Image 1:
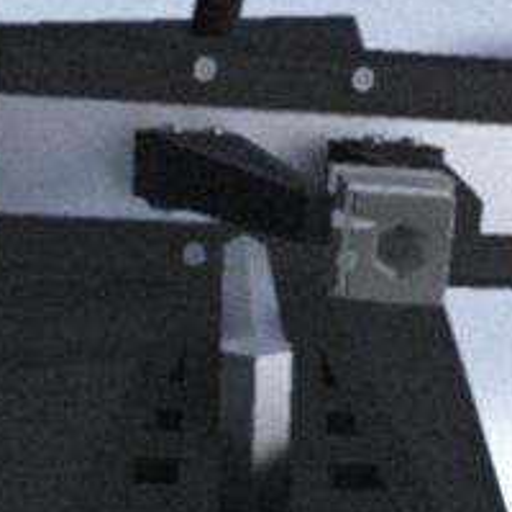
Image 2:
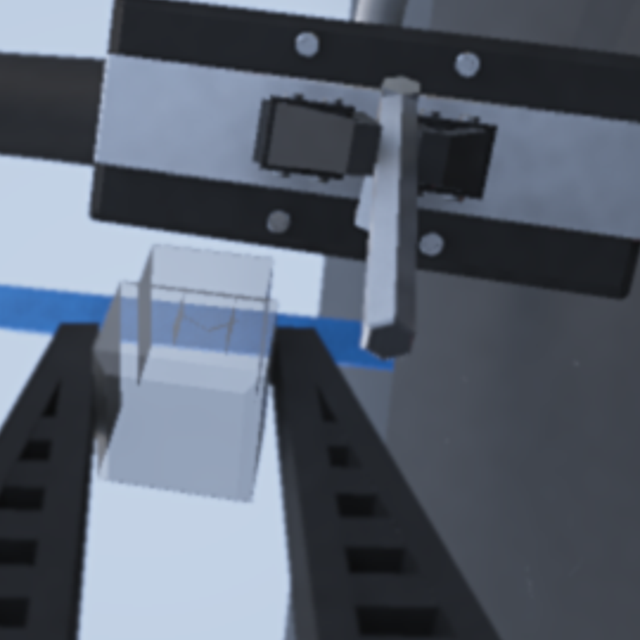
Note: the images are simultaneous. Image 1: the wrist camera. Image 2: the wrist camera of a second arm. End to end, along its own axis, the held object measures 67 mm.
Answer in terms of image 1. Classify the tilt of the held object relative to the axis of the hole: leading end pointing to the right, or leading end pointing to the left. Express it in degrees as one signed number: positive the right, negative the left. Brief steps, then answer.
Leading end at (244, 257)
50 mm back along its center line: (251, 345)
If it were straight, that would be at (248, 346)
The difference has a component of 2.9 px to the right
At about 10.62 px/mm, that's 2.9 / 10.62 = 0.3 mm
Its rear end leans asin(0.3 / 50) = 0° that way
So: 0
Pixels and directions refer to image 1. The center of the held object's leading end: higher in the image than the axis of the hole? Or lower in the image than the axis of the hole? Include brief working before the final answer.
Leading end at (244, 257), hole at (399, 249)
Gap along the axis ≈ 0.1 mm
Pushed straight in, it lands at (244, 257)
Its miss has a component of 8.6 px toward the bottom of the picture
Scale that way ≈ 7.29 px/mm
Offset = 8.6 / 7.29 = 1.2 mm
So: lower
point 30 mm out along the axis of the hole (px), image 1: (437, 292)
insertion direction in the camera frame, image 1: [0.02, -0.25, 0.97]
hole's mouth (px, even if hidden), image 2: (210, 302)
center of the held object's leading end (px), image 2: (388, 341)
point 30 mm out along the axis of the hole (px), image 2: (244, 178)
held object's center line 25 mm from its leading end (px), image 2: (392, 229)
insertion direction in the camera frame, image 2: [-0.21, 0.63, -0.75]
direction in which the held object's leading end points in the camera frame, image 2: [-0.20, 0.63, -0.75]
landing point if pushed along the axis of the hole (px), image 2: (388, 342)
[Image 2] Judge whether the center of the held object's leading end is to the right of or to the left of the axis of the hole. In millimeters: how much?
21.1 mm right
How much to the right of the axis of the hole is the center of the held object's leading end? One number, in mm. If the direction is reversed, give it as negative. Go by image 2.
21.1
